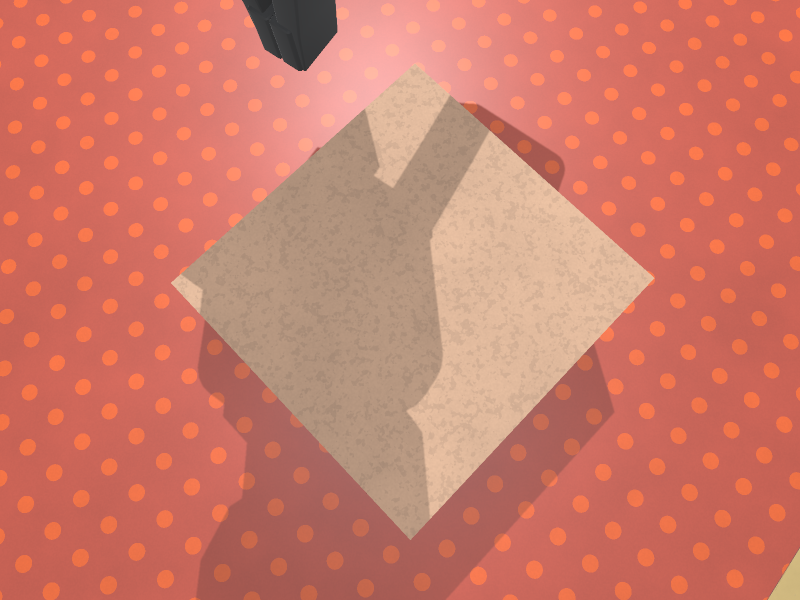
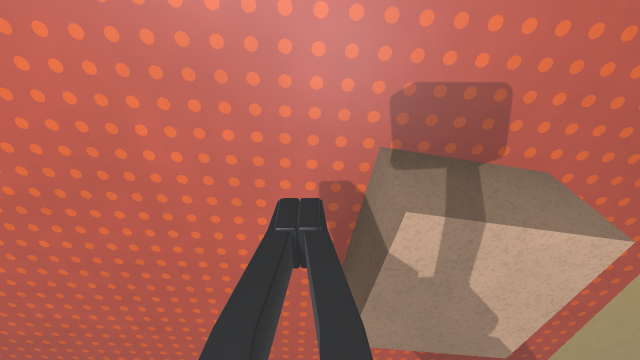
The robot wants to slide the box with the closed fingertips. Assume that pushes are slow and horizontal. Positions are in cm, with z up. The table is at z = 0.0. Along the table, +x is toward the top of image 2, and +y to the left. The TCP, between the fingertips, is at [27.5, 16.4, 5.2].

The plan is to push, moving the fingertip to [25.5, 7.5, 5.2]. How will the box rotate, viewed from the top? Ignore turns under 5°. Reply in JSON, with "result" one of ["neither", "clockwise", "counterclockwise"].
{"result": "clockwise"}
